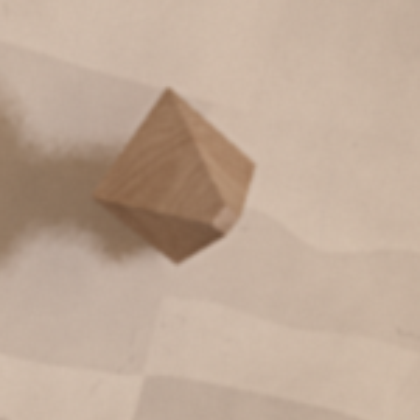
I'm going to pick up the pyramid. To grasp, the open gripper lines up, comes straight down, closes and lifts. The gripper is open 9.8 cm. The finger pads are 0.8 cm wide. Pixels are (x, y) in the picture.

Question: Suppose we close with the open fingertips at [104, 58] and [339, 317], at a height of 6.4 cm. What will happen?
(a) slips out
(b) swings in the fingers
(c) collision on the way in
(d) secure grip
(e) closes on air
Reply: d
